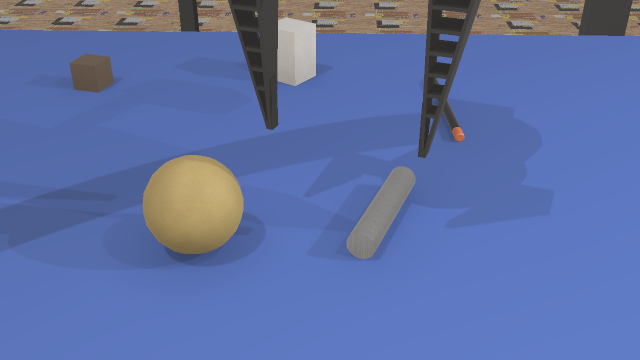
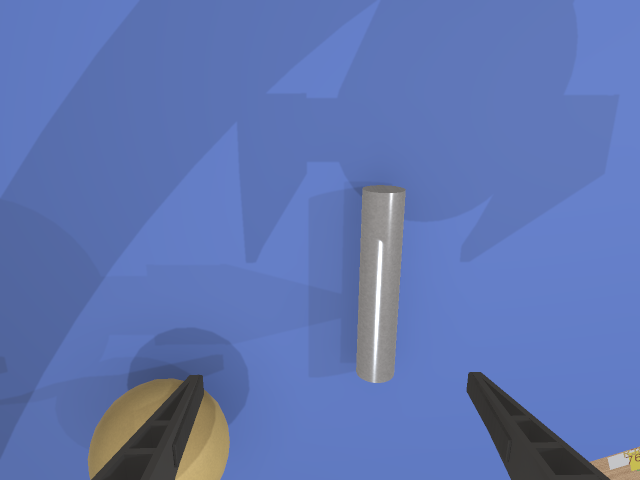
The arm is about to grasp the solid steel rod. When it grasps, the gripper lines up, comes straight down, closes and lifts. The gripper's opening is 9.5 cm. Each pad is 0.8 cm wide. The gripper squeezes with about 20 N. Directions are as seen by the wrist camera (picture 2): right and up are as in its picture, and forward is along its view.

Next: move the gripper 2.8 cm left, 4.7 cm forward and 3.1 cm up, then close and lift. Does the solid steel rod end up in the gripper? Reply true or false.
false

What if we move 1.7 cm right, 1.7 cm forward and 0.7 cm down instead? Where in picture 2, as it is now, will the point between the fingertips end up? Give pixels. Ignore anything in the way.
(376, 386)

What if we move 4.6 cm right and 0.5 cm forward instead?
(460, 378)
